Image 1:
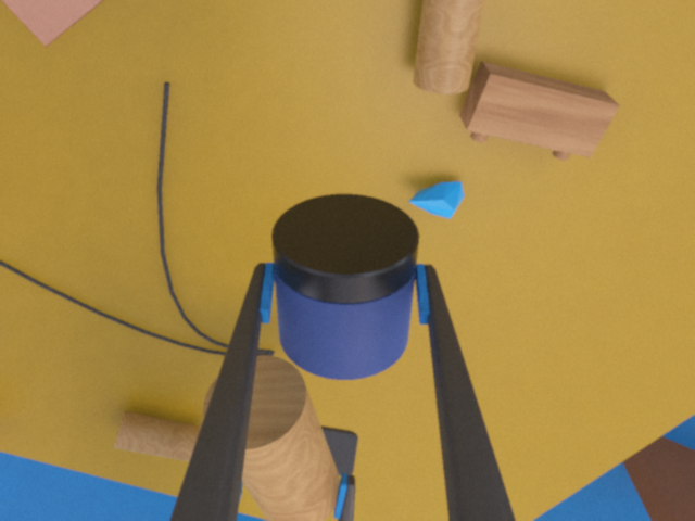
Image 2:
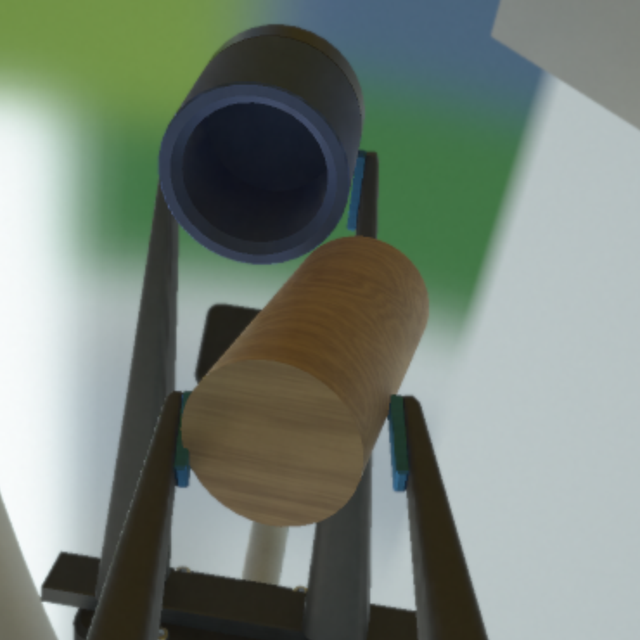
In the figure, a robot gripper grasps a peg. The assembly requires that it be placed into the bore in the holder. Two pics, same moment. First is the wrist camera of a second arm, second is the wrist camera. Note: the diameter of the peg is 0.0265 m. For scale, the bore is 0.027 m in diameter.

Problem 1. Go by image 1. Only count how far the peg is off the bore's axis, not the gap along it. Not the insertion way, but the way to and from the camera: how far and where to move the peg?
18.1 mm farther from the camera

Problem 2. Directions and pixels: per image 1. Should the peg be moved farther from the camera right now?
Yes

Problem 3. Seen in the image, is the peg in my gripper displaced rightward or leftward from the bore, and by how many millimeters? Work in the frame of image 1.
Leftward, 24.1 mm

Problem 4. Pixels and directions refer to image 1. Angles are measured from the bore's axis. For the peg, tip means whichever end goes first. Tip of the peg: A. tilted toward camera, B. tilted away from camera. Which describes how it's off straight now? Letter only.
A

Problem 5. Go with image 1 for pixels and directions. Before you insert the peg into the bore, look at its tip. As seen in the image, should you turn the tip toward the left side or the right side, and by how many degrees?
The right side, 10 degrees

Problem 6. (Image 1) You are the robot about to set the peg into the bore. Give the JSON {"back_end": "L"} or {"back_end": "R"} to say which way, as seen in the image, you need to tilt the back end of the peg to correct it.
{"back_end": "L"}
